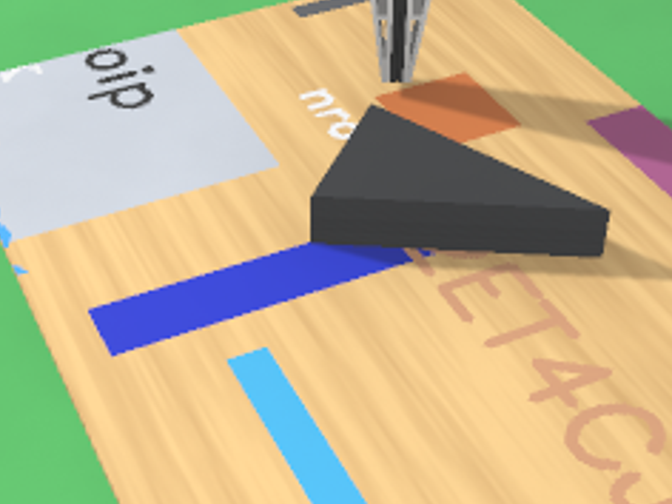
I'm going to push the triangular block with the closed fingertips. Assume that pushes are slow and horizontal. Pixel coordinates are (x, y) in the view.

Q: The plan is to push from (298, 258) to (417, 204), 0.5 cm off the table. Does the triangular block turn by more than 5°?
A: Yes.
